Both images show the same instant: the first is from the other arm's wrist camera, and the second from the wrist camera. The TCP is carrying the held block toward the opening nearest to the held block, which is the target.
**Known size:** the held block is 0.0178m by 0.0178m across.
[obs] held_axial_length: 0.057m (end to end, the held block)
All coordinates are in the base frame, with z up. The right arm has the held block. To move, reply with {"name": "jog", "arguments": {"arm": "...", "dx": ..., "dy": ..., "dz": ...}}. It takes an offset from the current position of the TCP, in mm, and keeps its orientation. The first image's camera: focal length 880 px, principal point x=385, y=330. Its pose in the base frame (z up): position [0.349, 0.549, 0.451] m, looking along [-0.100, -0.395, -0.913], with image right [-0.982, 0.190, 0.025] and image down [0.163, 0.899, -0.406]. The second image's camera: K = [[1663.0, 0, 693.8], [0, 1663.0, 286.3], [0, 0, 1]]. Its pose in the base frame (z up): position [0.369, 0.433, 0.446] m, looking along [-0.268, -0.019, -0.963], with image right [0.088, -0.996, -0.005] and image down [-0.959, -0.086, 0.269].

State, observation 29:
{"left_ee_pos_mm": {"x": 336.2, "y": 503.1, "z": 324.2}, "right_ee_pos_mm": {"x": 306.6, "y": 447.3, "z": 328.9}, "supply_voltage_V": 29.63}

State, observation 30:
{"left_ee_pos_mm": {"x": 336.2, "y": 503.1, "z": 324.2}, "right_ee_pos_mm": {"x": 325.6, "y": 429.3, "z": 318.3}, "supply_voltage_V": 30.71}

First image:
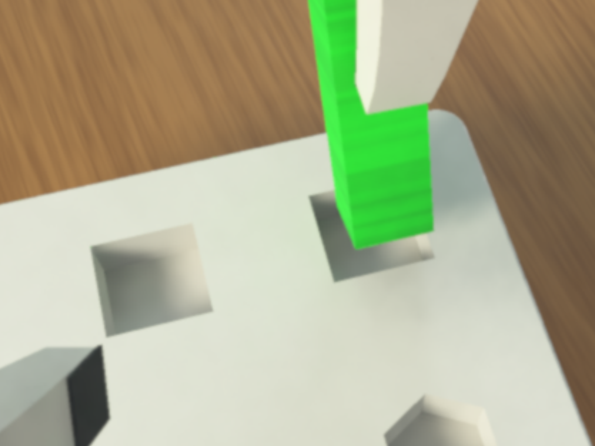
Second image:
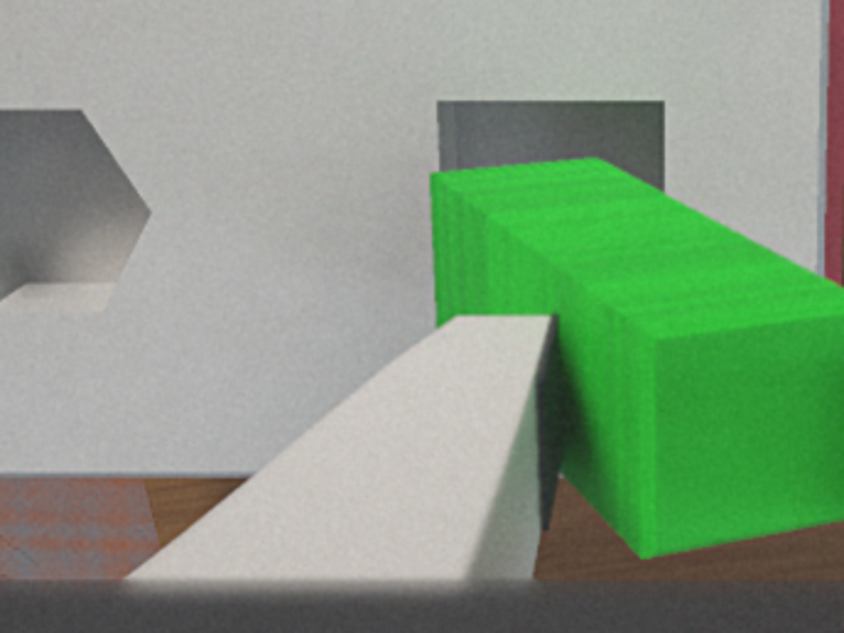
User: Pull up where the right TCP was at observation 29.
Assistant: {"x": 306.6, "y": 447.3, "z": 328.9}
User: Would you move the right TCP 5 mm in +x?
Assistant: {"name": "jog", "arguments": {"arm": "right", "dx": 5.0, "dy": 0.0, "dz": 0.0}}
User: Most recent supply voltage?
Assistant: 30.71 V
